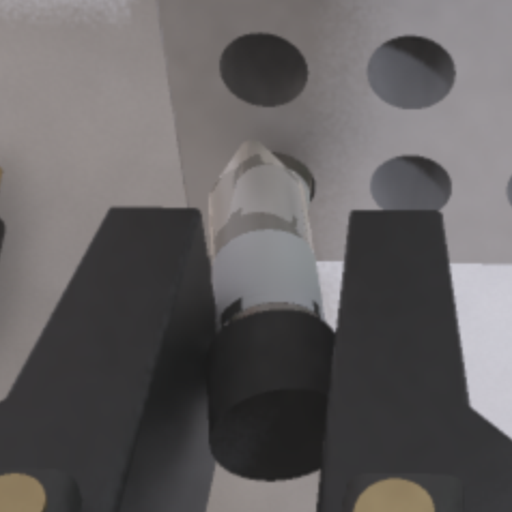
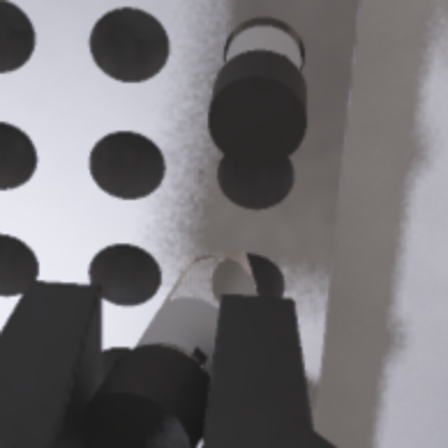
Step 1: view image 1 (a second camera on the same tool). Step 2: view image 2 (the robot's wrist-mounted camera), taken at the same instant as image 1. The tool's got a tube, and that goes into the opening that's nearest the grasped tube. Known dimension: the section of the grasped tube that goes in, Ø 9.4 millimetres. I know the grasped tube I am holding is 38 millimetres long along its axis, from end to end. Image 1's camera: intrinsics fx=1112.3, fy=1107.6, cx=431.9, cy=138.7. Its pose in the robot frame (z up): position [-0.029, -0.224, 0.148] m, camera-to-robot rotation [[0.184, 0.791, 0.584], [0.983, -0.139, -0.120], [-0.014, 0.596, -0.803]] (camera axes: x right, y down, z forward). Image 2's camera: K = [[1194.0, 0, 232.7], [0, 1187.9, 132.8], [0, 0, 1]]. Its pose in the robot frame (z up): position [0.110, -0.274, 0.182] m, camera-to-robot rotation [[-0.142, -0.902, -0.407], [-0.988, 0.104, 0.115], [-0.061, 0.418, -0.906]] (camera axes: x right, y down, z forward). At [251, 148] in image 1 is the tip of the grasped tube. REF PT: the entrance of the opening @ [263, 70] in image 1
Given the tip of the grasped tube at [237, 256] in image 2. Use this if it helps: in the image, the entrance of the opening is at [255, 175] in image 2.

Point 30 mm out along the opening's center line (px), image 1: [222, 238]
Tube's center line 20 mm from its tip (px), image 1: [265, 281]
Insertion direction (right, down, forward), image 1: [0.01, -0.60, 0.80]
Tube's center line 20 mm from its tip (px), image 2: [188, 343]
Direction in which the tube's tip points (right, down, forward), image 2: [0.26, -0.38, 0.89]
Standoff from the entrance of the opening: 18.2 mm
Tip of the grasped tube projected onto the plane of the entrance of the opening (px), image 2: [244, 188]
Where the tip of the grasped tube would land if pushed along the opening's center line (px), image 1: [273, 56]
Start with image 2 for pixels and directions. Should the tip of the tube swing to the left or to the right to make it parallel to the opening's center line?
Left
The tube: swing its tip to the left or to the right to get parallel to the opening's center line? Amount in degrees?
12 deg left
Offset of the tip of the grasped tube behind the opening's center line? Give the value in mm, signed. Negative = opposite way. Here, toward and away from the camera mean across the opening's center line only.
2.1
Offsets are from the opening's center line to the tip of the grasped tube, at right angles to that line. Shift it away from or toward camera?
Toward
